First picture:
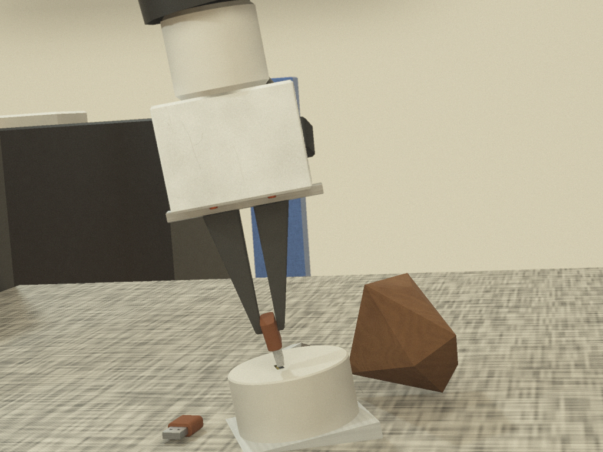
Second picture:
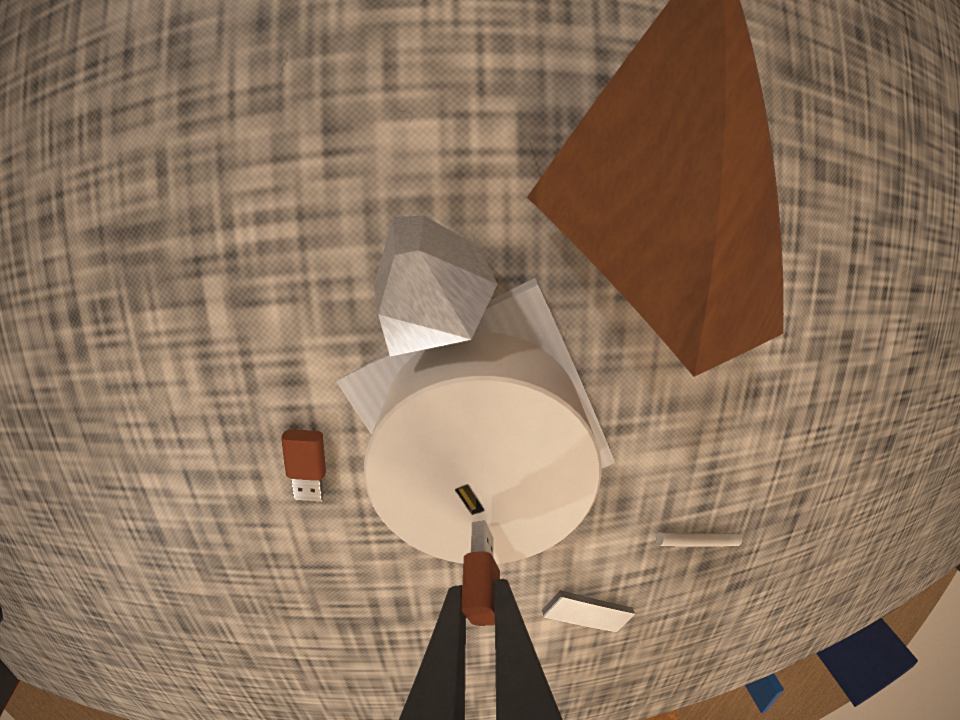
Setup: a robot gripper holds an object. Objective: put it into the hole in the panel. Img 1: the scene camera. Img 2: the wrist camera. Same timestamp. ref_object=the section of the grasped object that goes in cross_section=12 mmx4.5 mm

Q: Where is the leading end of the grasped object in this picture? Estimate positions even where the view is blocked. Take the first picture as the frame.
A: [280, 361]

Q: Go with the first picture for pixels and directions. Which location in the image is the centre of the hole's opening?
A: [279, 366]

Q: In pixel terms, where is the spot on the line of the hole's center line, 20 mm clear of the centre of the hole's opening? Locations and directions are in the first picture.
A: [272, 335]

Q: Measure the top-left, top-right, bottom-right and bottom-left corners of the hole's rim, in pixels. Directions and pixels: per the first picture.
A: [273, 365], [280, 363], [284, 368], [277, 369]

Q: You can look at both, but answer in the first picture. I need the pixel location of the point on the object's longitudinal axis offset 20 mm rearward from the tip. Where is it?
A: [271, 333]

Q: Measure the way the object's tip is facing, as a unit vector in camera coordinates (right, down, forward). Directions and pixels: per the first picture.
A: [0.26, 0.89, 0.37]

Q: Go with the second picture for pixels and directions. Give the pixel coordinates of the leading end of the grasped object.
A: [483, 530]

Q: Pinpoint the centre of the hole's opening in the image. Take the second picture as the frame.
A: [469, 500]

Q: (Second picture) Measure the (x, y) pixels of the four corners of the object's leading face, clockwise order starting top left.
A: [471, 521], [485, 520], [493, 538], [480, 539]

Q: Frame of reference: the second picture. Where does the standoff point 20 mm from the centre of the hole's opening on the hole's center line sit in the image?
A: [468, 544]

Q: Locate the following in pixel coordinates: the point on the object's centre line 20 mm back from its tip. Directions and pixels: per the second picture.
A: [481, 586]

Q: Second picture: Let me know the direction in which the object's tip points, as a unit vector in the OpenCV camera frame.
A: [0.02, -0.62, 0.78]

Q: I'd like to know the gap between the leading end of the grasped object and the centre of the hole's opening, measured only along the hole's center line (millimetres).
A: 5.3

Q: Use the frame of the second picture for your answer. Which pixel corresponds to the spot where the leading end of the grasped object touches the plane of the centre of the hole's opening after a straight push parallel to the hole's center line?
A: [482, 519]

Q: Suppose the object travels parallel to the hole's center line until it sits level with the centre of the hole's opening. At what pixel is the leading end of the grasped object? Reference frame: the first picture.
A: [282, 370]

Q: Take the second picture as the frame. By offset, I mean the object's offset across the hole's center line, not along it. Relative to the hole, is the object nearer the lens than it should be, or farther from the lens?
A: Farther

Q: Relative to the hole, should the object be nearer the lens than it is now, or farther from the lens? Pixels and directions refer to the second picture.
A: Nearer

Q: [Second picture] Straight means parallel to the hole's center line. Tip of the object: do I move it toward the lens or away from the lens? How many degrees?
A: Away from the lens, 15°

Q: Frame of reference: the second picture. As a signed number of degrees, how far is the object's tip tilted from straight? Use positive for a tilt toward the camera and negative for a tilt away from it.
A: +15°

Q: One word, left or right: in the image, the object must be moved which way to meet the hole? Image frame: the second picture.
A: left

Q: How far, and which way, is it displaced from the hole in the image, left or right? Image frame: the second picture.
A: 4.3 mm right

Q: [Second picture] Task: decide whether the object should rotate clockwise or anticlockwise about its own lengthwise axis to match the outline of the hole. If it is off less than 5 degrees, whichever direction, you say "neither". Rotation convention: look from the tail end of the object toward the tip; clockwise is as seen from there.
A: Anticlockwise

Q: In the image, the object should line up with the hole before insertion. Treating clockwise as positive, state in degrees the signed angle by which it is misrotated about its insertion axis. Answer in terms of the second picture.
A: +13°

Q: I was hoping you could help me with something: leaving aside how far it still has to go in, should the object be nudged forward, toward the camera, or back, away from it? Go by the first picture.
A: back
